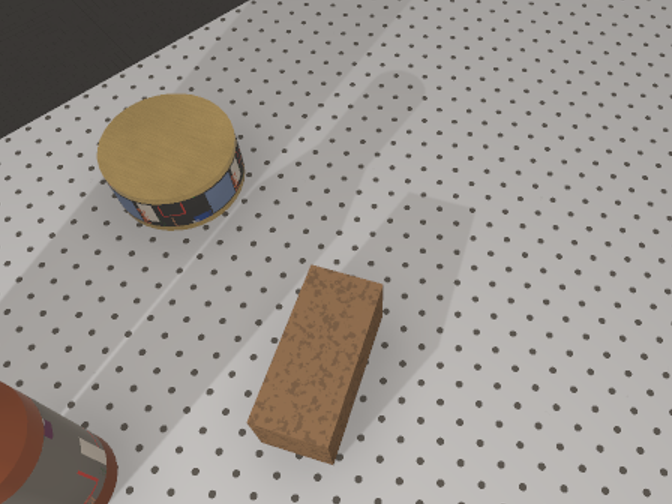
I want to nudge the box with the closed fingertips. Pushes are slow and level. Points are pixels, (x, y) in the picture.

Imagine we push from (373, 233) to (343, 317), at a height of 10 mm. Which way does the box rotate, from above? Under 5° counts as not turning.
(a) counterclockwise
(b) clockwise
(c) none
c
